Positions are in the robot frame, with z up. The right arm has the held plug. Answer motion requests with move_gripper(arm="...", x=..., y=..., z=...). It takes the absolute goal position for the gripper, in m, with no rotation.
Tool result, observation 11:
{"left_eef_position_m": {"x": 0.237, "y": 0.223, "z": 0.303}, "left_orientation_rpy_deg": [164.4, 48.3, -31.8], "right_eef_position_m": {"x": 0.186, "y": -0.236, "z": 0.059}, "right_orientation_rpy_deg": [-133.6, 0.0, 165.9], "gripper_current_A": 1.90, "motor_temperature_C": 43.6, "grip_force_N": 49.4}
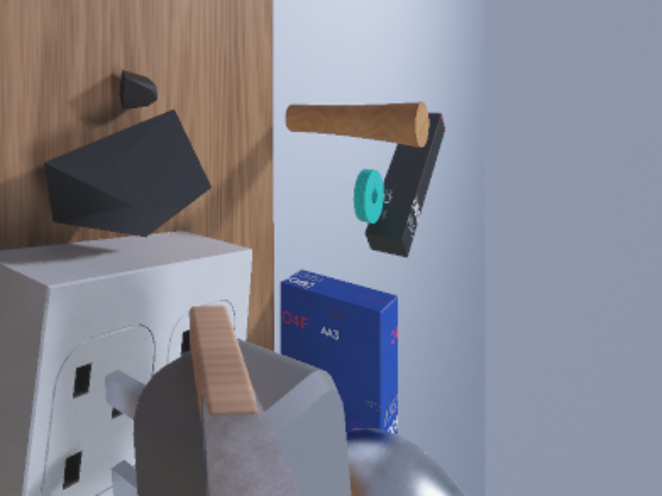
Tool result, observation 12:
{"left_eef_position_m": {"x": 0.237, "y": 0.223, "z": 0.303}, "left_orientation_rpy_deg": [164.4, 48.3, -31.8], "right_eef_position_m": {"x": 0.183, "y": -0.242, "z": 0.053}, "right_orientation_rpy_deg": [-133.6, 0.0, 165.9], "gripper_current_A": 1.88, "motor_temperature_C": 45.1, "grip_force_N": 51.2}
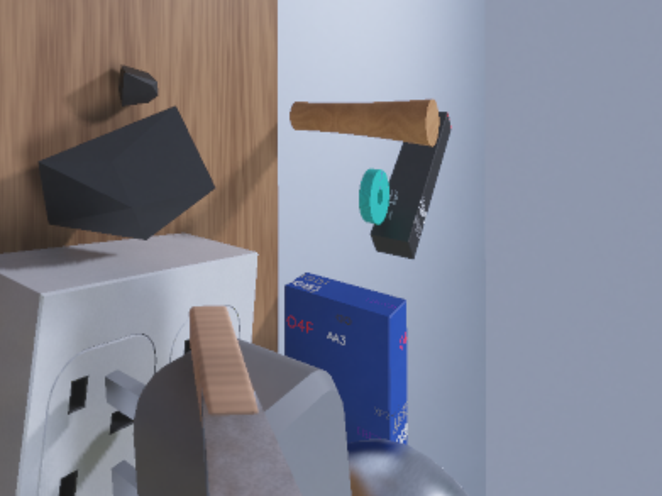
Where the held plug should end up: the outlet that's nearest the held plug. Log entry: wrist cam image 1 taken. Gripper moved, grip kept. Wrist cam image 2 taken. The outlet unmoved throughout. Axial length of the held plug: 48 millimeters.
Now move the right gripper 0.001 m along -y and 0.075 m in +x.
move_gripper(arm="right", x=0.258, y=-0.243, z=0.053)
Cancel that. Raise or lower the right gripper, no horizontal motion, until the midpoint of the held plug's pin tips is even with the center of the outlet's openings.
move_gripper(arm="right", x=0.183, y=-0.242, z=0.046)
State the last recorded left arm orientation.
[164.4, 48.3, -31.8]
